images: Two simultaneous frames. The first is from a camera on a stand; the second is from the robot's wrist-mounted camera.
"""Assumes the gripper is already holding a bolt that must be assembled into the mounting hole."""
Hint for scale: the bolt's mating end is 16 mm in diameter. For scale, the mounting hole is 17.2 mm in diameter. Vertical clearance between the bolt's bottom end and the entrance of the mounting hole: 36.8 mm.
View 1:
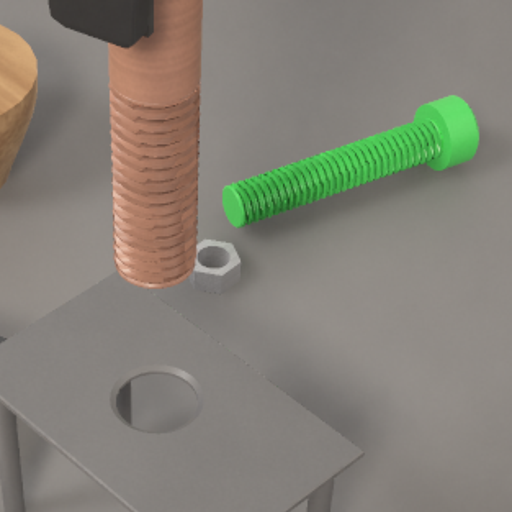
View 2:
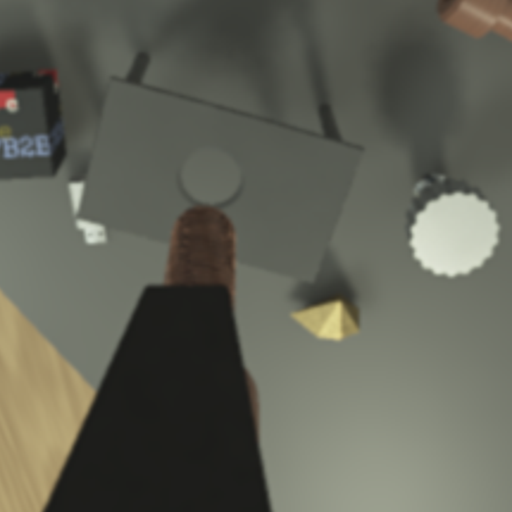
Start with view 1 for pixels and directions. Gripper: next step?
It's lined up and straight, so slide it straight in.
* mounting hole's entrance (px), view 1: (156, 398)
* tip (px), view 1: (155, 262)
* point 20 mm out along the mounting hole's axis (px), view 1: (157, 328)
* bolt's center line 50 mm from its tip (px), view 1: (155, 31)
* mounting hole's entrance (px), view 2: (210, 178)
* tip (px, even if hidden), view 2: (204, 233)
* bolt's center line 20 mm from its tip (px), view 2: (200, 271)
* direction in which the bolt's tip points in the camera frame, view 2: [0.05, -0.44, 0.90]
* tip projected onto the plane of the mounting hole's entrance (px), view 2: (208, 178)
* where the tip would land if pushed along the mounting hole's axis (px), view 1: (154, 397)
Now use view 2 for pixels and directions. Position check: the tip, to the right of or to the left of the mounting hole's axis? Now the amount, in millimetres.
left, 1 mm
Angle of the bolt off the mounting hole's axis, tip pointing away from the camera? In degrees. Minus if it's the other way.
0
